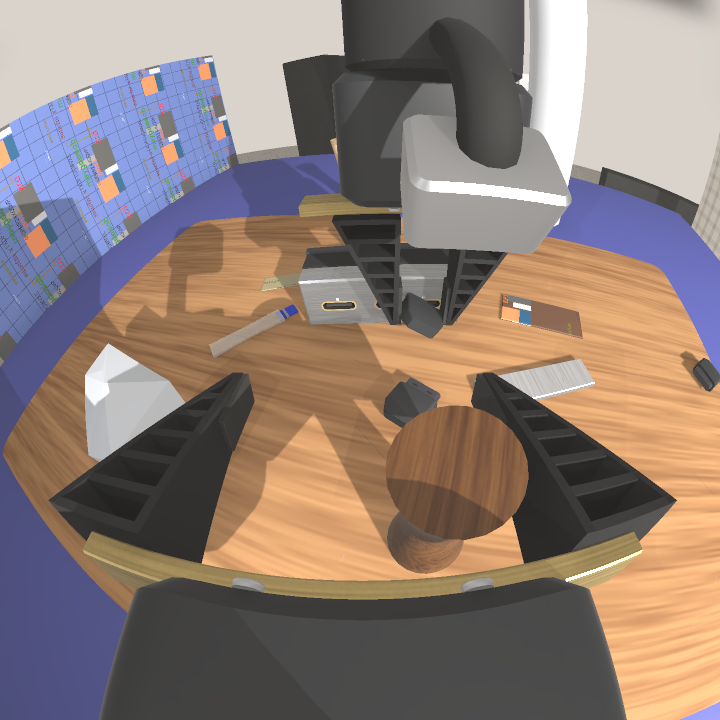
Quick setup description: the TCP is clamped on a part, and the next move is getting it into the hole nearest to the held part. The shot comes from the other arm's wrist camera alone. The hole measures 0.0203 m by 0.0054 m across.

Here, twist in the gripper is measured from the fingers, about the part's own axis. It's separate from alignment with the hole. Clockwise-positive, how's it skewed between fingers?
+30°
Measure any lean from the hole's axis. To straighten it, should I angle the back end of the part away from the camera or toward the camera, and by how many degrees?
Away from the camera, 4 degrees
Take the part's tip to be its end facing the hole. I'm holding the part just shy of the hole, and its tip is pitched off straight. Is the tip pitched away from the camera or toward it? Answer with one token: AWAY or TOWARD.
AWAY
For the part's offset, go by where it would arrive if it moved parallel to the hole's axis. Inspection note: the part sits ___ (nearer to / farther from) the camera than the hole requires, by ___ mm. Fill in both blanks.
Nearer to, 4.7 mm
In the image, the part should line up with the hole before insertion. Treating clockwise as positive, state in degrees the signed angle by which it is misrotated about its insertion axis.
+33°
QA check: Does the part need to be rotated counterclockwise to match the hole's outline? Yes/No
Yes
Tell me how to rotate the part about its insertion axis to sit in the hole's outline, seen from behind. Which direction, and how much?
Counterclockwise, 33 degrees
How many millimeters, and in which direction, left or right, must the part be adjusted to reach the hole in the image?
1.9 mm, right
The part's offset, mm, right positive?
-1.9 mm
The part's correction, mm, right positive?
1.9 mm
